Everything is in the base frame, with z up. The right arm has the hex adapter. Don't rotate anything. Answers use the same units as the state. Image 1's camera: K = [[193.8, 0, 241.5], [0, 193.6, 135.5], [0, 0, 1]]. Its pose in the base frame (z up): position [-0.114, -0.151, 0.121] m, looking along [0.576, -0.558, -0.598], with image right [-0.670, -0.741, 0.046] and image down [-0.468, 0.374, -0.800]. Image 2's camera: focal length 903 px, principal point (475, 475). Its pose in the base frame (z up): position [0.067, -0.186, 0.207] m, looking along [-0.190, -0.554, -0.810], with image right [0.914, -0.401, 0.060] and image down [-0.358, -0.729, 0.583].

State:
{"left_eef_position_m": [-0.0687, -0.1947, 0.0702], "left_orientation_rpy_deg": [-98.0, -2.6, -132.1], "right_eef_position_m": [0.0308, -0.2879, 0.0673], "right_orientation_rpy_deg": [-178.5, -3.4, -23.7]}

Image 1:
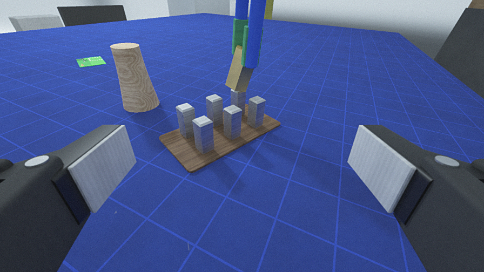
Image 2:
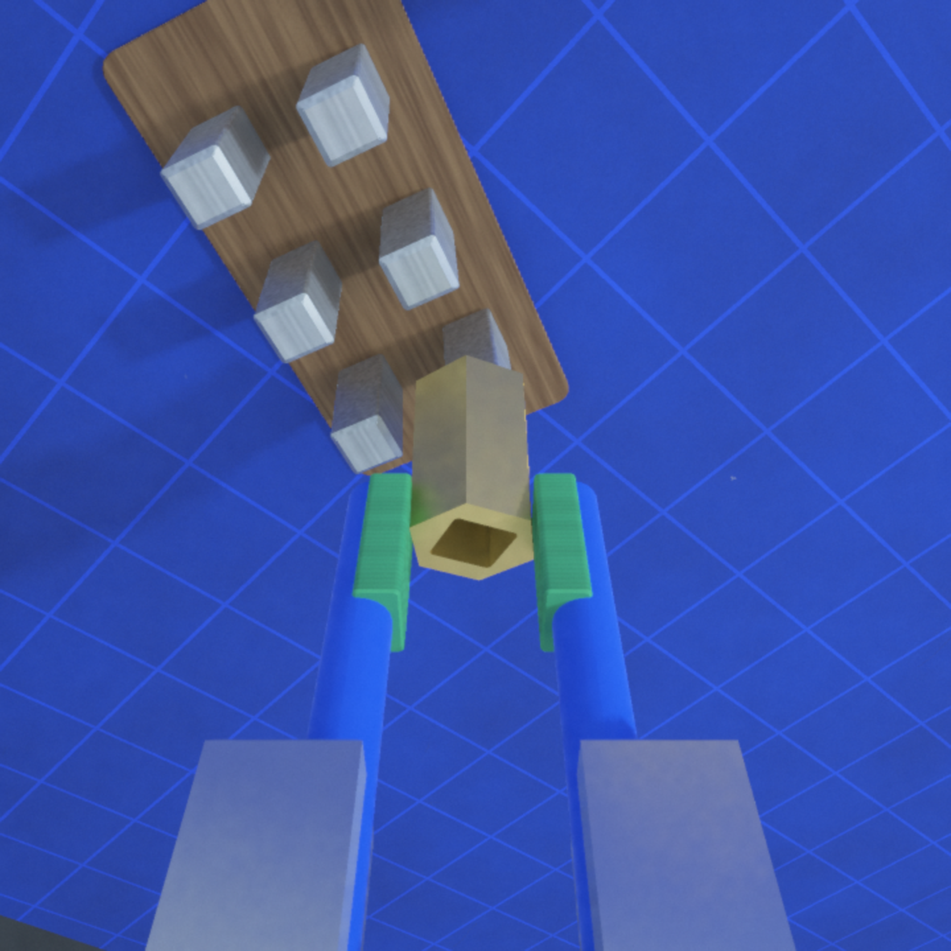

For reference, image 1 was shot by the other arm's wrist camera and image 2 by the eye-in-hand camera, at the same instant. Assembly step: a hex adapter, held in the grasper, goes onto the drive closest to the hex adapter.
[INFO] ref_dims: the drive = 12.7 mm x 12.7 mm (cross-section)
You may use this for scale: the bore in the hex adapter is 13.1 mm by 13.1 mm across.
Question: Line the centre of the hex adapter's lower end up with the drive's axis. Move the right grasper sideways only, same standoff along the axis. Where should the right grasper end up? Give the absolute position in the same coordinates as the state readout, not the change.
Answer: [0.0318, -0.2924, 0.0673]
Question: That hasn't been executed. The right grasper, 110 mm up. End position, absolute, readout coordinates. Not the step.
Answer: [0.0308, -0.2879, 0.1773]
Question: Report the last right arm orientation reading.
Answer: [-178.5, -3.4, -23.7]
